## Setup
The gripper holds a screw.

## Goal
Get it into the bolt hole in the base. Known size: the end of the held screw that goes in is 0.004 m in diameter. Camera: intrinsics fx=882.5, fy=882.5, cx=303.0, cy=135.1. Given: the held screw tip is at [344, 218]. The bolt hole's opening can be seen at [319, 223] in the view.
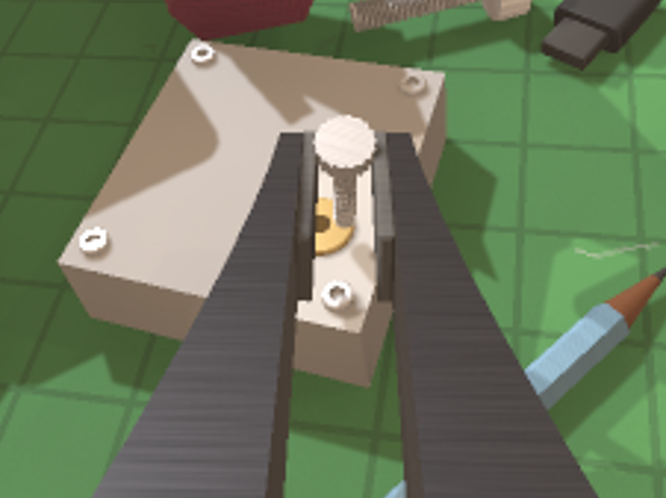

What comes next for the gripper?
Tilt the screw's tail end 4.1° left and 11.3° away from the camera, pivoting on its lower end. Shift the screw 4.7 mm left and 2.8 mm away from the camera. Then guide it straight in.

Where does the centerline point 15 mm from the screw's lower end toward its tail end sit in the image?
[344, 178]

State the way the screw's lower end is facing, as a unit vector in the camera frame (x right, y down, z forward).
[0.04, 0.53, 0.85]

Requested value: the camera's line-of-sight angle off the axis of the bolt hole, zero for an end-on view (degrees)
37.2

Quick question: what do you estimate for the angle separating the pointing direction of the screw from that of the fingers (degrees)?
59.1

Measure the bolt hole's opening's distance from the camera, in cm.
16.4 cm

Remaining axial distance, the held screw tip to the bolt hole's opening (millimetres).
3.8 mm

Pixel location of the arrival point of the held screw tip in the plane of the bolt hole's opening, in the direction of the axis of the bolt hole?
[346, 231]

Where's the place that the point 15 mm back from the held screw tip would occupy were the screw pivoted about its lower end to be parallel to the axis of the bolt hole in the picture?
[335, 165]
